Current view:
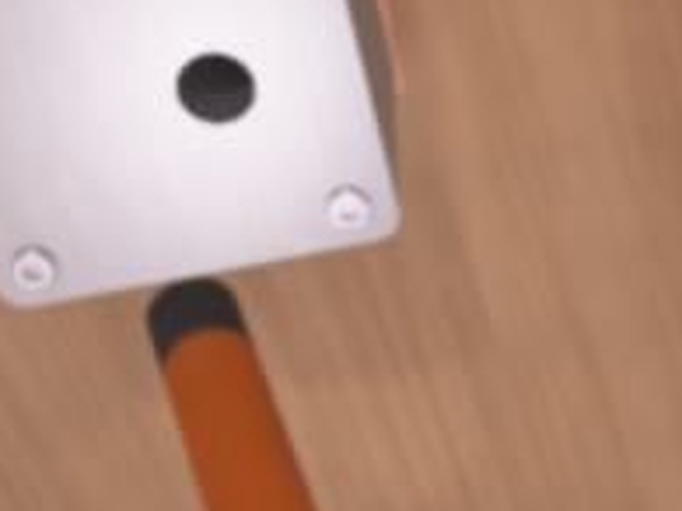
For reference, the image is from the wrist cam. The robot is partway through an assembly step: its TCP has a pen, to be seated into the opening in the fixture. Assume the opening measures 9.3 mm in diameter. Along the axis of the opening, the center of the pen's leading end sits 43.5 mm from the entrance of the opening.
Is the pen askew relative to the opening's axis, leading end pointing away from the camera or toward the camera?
toward
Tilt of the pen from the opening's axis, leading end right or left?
left
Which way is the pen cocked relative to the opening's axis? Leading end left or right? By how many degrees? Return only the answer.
left, 16 deg
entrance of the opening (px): (216, 88)
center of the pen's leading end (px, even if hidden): (190, 307)
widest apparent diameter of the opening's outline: 84 px
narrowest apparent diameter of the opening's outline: 73 px
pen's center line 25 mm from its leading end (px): (252, 487)
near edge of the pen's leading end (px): (194, 278)
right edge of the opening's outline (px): (257, 95)
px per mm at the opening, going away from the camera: 7.9
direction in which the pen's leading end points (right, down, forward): [-0.36, -0.60, 0.71]
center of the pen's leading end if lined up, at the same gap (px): (185, 302)
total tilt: 16 deg
